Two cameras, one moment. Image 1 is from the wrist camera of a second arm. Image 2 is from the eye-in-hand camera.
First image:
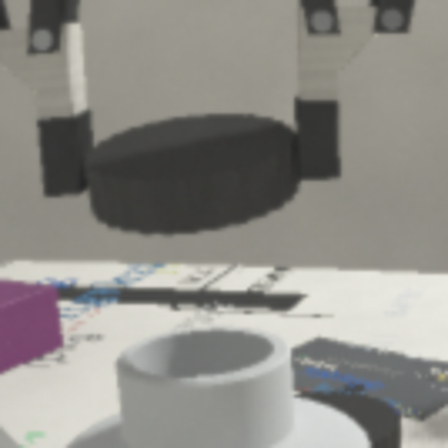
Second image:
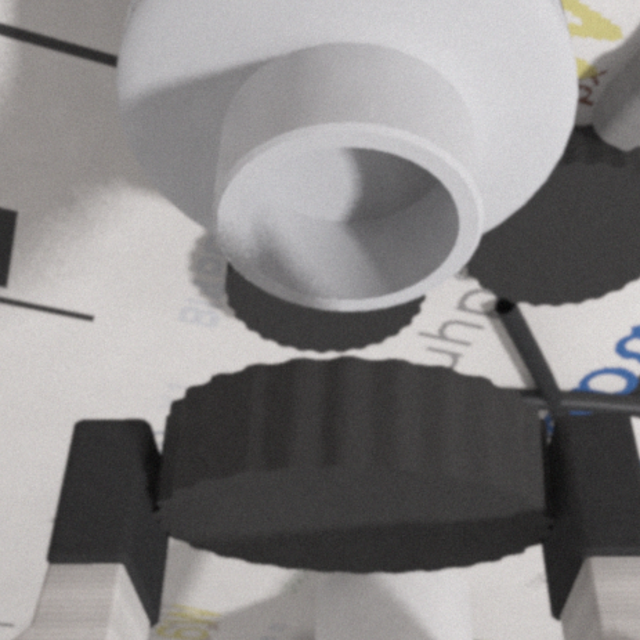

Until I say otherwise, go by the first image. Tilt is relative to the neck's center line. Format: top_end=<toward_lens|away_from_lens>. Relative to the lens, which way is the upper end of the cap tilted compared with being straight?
top_end=toward_lens
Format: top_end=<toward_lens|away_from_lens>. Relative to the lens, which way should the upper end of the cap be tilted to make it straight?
top_end=away_from_lens
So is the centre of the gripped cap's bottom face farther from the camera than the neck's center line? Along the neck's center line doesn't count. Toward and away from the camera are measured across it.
Yes
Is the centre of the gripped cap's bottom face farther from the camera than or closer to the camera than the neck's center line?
Farther
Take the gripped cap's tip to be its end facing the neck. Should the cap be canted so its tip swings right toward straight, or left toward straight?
Left
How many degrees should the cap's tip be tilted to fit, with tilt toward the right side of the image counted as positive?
-3°
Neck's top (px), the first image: (202, 352)
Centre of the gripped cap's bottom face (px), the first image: (195, 194)
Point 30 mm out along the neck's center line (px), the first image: (193, 229)
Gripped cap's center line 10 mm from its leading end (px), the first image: (190, 153)
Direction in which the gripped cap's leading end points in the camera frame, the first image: [0.04, 0.85, 0.52]
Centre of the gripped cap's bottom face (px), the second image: (356, 435)
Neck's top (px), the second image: (348, 230)
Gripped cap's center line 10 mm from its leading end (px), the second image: (354, 511)
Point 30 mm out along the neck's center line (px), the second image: (349, 391)
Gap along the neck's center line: 37.9 mm
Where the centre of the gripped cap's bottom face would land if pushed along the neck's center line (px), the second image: (354, 222)
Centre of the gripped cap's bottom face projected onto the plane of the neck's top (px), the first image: (206, 349)
